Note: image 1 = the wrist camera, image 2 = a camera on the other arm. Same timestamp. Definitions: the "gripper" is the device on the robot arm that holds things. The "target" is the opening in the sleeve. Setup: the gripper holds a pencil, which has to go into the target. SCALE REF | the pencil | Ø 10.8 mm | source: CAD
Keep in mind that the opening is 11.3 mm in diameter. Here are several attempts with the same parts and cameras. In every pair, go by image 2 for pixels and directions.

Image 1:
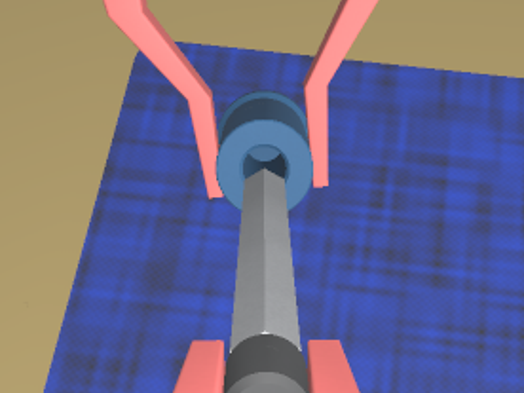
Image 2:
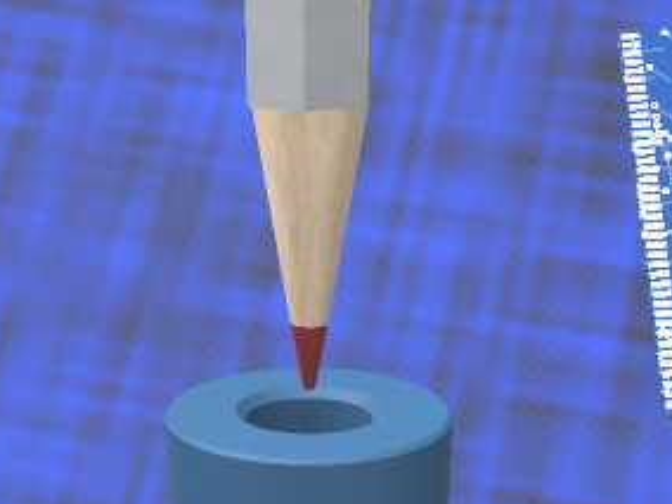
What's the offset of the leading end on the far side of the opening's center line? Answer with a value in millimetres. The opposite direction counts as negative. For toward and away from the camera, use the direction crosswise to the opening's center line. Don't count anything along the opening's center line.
0.0
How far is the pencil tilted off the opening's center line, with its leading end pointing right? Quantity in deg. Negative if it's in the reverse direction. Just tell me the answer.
0
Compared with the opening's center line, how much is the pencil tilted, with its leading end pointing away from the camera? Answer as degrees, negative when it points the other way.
0
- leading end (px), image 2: [309, 388]
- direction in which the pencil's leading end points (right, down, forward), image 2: [0.00, 0.90, 0.44]

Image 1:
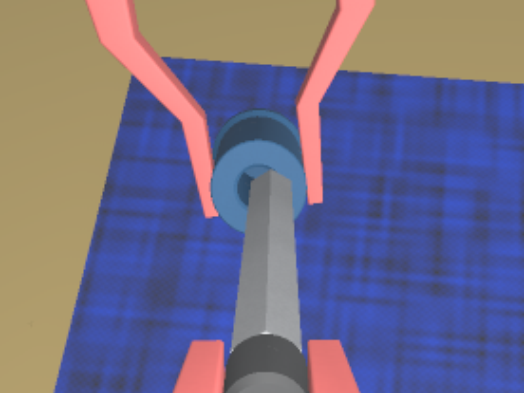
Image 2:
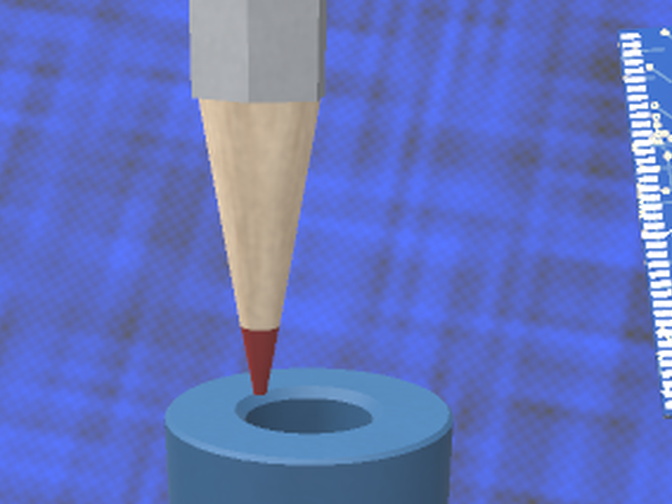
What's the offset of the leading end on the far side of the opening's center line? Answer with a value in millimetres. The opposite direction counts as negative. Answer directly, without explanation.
-4.5
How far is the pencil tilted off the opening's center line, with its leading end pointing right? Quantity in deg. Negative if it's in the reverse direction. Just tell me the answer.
-1
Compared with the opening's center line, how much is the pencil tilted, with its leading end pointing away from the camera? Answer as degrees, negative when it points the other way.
0
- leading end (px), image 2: [260, 393]
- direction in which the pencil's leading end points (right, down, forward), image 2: [-0.02, 0.90, 0.44]

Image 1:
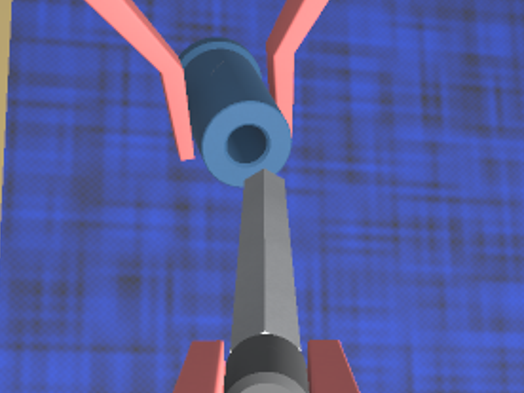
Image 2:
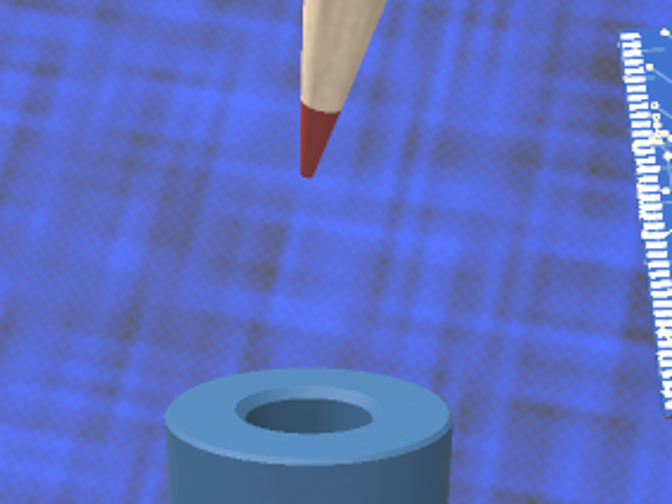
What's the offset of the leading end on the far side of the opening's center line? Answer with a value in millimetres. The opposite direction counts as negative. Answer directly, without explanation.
-2.2
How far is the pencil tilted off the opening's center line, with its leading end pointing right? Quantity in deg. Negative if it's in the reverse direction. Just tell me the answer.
-11
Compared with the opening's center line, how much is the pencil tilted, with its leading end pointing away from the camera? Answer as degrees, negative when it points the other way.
16
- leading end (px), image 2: [306, 174]
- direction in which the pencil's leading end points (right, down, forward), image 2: [-0.20, 0.72, 0.66]

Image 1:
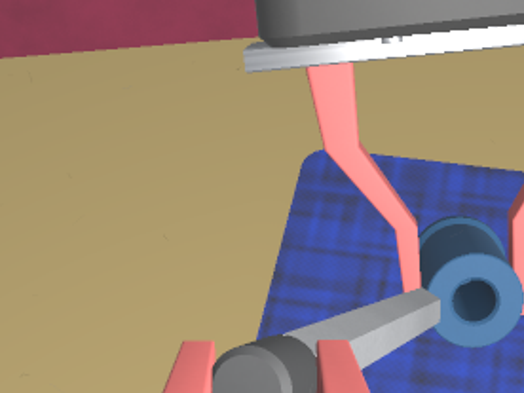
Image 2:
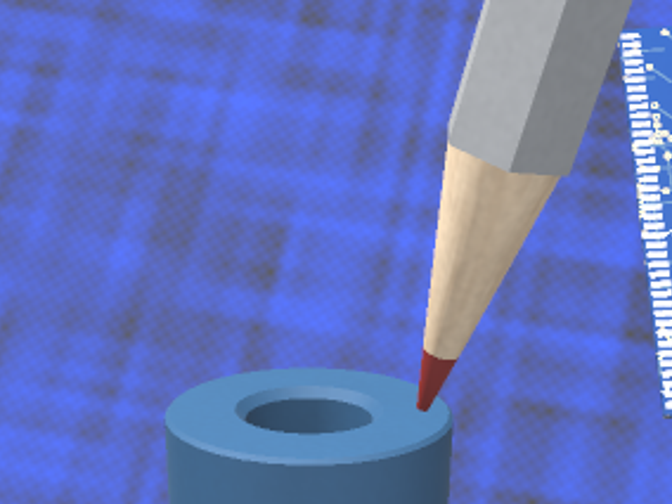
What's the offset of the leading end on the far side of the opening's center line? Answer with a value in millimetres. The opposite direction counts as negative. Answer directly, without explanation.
-0.2
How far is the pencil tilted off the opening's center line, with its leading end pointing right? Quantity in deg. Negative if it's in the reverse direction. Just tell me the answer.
-13
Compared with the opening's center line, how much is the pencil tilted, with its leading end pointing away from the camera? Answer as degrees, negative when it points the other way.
11
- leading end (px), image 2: [422, 408]
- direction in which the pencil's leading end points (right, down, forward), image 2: [-0.22, 0.77, 0.60]

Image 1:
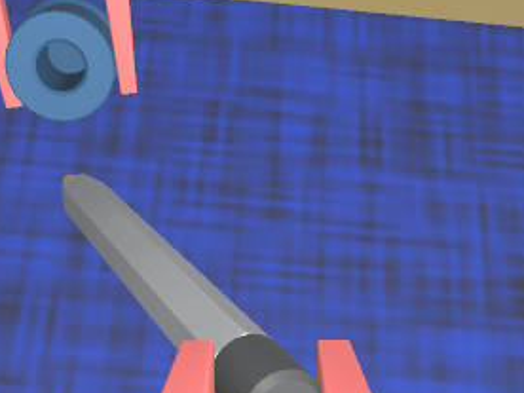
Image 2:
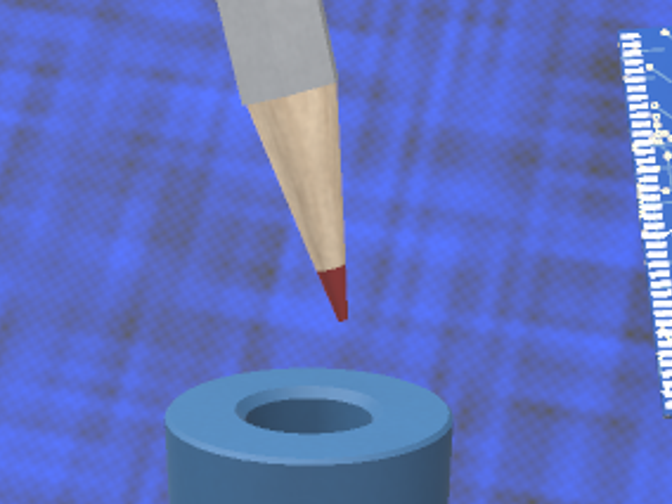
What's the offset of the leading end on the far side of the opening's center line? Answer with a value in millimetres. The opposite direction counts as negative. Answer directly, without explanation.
25.5
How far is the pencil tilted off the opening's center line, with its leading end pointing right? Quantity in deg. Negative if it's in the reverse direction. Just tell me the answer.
14
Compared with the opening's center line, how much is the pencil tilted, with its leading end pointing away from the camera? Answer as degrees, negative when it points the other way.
-1
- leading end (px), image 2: [343, 320]
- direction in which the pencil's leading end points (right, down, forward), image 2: [0.23, 0.89, 0.40]

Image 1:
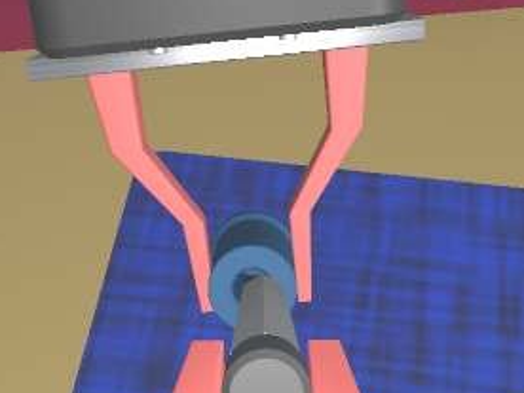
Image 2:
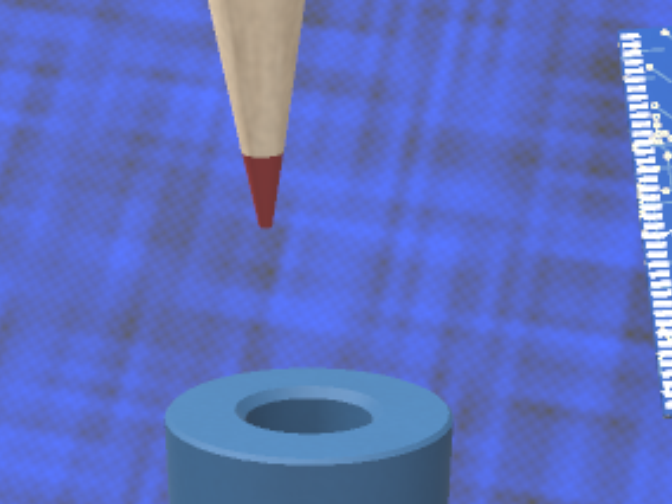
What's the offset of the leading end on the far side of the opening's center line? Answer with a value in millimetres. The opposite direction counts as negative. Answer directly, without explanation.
-4.5
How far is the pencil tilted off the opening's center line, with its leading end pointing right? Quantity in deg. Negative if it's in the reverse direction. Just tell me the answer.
1
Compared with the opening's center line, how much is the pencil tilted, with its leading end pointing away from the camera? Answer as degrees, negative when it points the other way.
9
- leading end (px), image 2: [265, 226]
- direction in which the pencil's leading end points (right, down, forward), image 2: [0.01, 0.82, 0.58]
